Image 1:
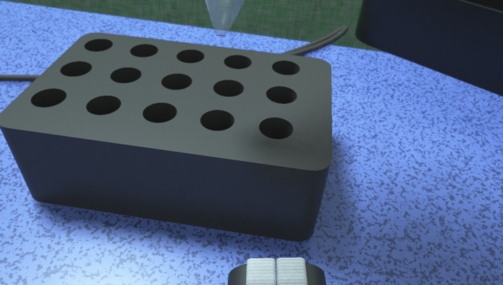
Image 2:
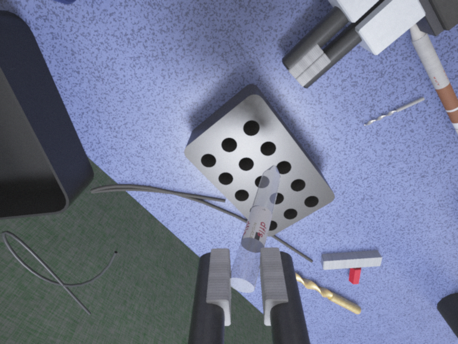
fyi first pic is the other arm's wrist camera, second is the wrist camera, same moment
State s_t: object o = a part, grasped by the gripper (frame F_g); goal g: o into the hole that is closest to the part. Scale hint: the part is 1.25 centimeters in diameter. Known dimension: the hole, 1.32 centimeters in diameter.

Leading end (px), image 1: (220, 35)
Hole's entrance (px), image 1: (217, 120)
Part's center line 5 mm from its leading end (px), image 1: (222, 19)
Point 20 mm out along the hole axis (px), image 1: (217, 75)
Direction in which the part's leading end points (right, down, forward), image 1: [-0.12, 0.92, 0.36]
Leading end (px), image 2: (274, 166)
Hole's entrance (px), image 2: (268, 148)
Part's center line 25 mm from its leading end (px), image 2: (267, 190)
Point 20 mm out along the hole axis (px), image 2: (271, 159)
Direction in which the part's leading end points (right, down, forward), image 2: [0.30, -0.63, 0.72]
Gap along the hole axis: 36 mm
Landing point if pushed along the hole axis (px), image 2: (268, 146)
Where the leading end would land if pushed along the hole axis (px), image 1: (220, 122)

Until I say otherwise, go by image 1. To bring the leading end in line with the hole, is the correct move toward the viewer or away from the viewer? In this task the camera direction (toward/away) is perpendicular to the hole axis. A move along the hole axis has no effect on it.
Away

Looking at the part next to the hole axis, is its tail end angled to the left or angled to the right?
Right

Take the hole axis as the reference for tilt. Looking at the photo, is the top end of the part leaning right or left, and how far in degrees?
Right, 5.6°

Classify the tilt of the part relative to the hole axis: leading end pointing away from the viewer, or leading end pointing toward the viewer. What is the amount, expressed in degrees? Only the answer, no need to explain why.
19.1° toward

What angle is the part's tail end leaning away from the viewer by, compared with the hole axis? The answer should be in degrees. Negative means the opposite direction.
19.1
